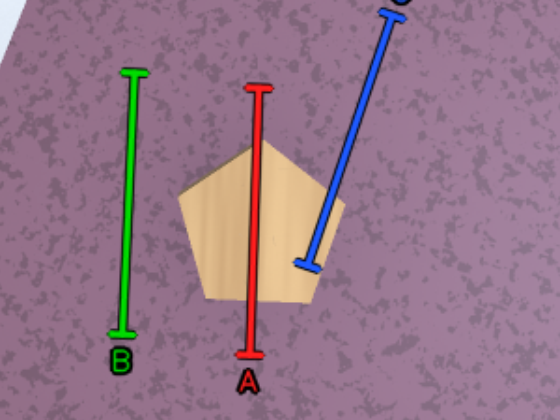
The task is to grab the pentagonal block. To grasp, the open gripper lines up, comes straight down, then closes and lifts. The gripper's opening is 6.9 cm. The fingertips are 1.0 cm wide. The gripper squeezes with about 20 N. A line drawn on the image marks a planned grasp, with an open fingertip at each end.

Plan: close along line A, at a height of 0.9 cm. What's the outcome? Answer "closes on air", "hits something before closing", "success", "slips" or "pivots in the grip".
success
